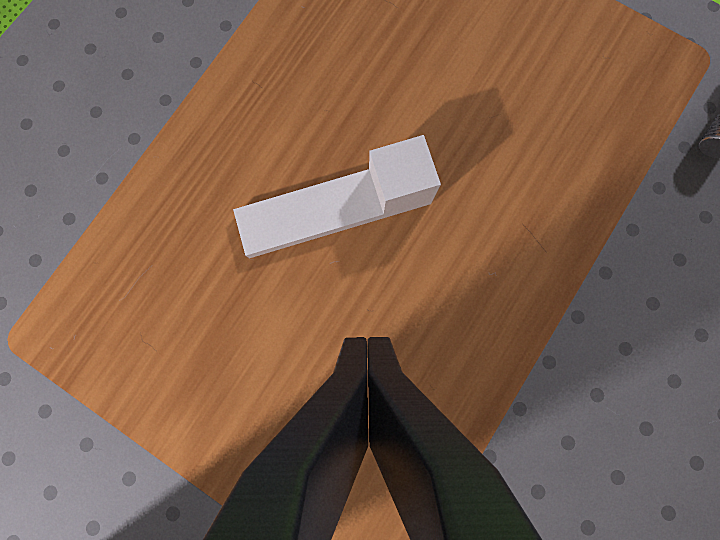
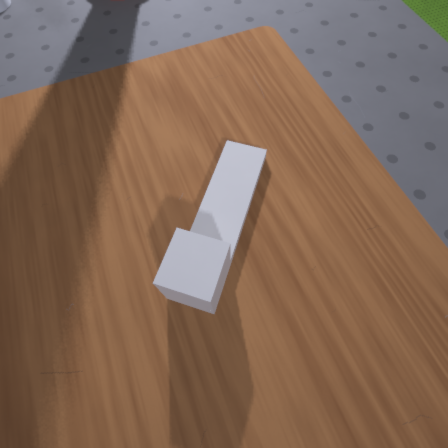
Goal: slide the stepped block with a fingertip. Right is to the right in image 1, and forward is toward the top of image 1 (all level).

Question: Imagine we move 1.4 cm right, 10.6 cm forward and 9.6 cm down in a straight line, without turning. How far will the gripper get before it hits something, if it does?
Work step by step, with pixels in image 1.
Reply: Path of the gripper's tip: (367, 373) to (392, 157)
Height above the table: 15.0 cm to 5.4 cm
Nothing is in the way.
Answer: All the way
